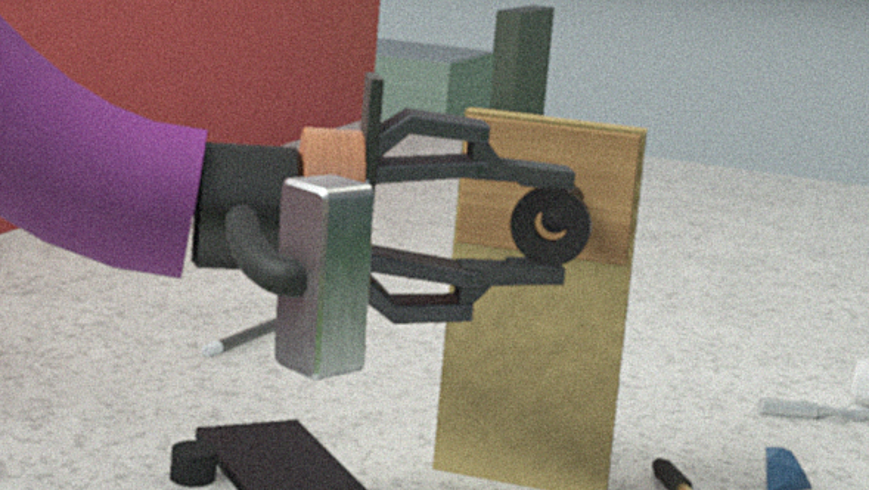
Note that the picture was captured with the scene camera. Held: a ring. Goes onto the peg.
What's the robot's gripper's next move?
It's lined up and straight, so push it straight on.
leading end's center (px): (551, 223)
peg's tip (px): (554, 219)
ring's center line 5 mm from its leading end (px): (550, 225)
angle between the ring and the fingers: 68°
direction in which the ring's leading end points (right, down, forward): [0.27, -0.11, 0.96]
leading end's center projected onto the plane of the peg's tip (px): (554, 220)
